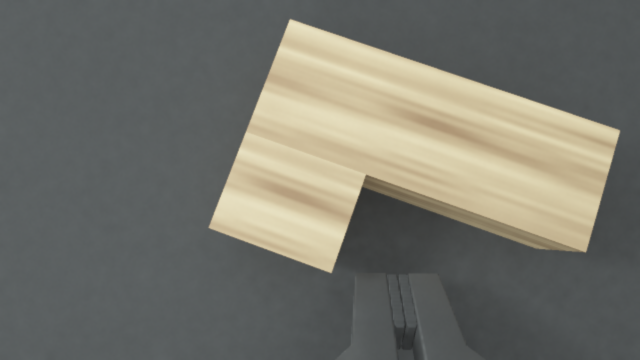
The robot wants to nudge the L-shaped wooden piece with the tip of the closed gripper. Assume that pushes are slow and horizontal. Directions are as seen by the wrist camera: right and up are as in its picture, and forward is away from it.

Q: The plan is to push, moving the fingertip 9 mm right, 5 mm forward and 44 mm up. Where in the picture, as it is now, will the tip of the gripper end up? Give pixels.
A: (427, 116)

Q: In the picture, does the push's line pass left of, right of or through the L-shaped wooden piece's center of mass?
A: Right of it

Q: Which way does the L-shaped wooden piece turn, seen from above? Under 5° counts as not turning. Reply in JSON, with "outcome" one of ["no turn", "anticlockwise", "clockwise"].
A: {"outcome": "anticlockwise"}
